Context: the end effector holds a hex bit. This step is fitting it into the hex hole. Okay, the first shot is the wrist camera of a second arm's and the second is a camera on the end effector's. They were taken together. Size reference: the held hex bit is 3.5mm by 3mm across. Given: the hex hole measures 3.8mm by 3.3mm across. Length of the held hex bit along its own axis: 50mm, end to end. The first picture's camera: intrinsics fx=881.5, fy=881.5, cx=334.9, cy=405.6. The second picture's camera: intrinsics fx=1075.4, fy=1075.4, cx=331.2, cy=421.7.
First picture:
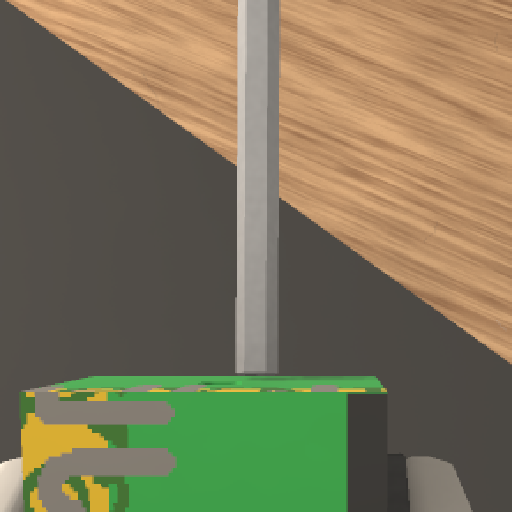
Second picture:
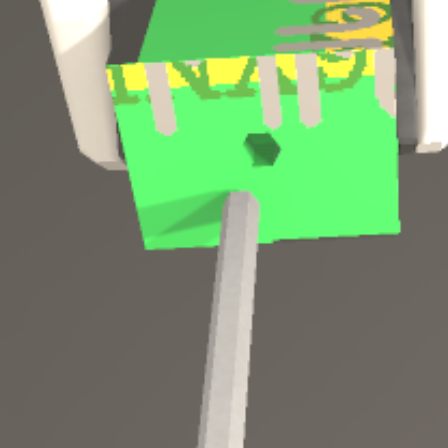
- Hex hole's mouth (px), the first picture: [220, 383]
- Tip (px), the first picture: [256, 375]
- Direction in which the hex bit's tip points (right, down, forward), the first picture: [0.00, 1.00, -0.02]
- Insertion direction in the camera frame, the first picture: [0.00, 1.00, 0.09]
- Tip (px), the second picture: [241, 202]
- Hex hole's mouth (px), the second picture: [260, 150]
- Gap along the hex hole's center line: 0.3 mm
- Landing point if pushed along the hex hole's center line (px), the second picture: [241, 201]
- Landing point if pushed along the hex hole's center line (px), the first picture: [256, 379]

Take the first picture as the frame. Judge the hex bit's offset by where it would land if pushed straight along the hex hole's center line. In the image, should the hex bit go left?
Yes

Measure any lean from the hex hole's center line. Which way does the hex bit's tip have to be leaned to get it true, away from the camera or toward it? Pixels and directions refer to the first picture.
Away

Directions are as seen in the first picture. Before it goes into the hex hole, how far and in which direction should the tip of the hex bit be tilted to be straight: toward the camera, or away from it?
6° away from the camera

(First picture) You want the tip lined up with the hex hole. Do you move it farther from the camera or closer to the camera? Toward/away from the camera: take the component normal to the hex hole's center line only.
Closer

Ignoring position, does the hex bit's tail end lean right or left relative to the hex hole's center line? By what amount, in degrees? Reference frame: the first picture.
Right, 1 degree

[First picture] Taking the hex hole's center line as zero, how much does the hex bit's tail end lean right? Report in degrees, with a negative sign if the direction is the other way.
1

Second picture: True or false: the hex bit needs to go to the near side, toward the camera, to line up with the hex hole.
True
